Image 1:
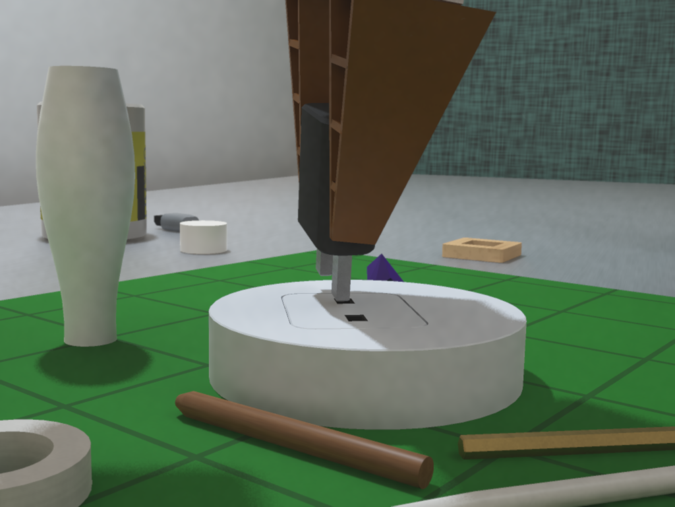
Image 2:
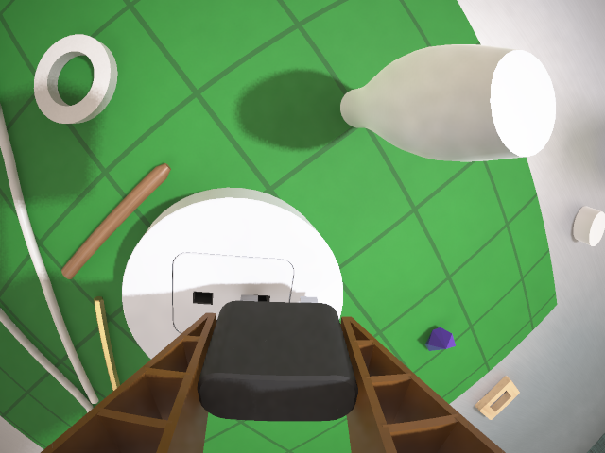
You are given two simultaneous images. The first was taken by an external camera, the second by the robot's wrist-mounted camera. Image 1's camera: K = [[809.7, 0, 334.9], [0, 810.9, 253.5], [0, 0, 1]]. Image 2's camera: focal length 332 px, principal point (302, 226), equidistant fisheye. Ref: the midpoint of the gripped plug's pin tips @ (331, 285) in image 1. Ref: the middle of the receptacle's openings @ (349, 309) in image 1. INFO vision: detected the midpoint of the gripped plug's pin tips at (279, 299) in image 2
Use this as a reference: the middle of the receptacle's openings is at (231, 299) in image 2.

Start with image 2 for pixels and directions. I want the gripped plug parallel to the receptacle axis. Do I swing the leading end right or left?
Left
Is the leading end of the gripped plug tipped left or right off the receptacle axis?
Right
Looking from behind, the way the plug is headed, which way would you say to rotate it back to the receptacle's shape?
Clockwise.
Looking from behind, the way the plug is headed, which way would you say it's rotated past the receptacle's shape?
Counterclockwise.
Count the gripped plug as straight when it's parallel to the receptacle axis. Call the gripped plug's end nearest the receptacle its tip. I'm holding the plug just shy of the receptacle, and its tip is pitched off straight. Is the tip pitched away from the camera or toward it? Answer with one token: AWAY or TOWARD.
AWAY
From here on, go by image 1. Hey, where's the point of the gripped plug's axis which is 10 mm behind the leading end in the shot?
(333, 253)
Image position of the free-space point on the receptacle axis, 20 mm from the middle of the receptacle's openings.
(351, 239)
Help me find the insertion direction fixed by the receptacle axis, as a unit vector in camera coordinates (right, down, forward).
[-0.02, 0.99, 0.15]
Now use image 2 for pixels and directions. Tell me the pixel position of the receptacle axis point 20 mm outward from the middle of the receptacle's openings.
(233, 329)
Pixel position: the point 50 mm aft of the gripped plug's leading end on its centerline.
(277, 395)
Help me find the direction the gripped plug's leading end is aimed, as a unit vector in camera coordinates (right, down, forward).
[-0.05, -0.29, 0.96]
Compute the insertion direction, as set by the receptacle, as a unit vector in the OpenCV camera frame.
[-0.21, -0.30, 0.93]
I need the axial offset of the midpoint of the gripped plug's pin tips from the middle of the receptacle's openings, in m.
0.004 m
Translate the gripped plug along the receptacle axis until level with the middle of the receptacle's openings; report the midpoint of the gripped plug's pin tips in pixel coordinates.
(277, 295)
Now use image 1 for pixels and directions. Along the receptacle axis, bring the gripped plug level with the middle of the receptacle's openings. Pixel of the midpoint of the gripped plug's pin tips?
(331, 296)
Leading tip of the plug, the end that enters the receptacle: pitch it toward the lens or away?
Toward the lens
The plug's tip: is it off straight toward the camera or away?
Away, by 9°.
